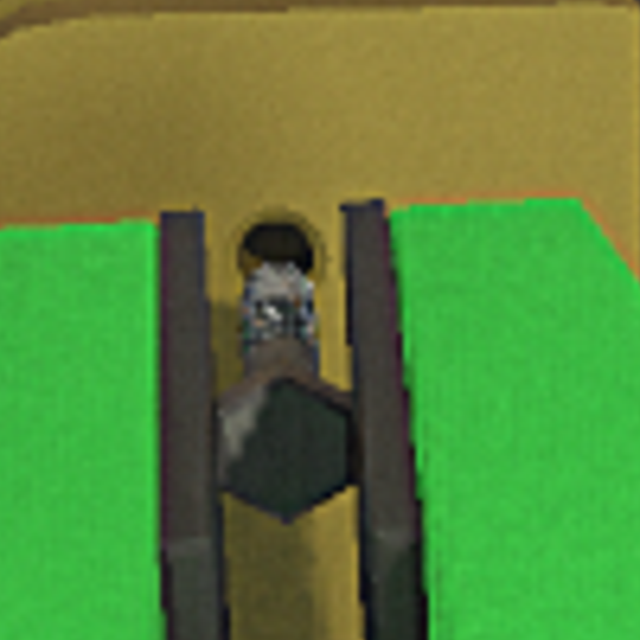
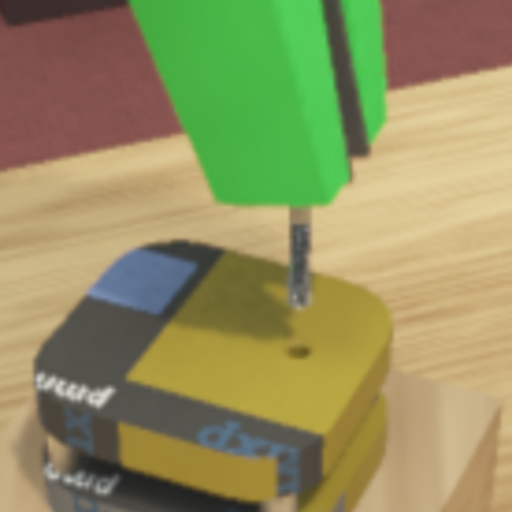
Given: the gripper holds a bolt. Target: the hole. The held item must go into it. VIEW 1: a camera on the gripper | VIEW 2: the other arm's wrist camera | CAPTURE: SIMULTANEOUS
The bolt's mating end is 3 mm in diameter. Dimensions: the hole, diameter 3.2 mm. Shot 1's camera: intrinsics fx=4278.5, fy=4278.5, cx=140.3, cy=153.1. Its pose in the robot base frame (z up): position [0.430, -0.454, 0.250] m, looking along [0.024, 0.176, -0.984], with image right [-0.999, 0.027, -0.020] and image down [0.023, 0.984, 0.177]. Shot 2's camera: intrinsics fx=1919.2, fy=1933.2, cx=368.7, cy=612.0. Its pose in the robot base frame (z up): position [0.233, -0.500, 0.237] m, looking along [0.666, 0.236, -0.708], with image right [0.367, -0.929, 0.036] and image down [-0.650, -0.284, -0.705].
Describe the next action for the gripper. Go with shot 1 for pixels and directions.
It's lined up and straight, so slide it straight in.
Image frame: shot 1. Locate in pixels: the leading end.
(277, 299)
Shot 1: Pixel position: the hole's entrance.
(275, 259)
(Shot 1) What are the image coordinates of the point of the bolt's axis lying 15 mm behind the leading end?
(281, 384)
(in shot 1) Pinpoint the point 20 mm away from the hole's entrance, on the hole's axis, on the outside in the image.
(281, 367)
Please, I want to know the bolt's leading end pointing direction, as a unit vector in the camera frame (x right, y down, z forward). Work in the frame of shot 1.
[0.02, -0.18, 0.98]
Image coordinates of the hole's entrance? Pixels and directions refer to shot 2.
(298, 349)
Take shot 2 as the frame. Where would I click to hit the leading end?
(299, 302)
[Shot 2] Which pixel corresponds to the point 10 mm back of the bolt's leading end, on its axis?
(299, 239)
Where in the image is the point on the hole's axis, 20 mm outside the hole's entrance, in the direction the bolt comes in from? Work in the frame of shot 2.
(299, 225)
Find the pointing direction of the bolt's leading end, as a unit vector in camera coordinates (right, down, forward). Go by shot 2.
[-0.04, 0.71, 0.71]
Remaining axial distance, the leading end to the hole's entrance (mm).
7.9 mm
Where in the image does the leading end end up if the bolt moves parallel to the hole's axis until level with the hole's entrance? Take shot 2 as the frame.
(298, 349)
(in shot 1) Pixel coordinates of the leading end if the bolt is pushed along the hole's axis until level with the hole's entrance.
(274, 259)
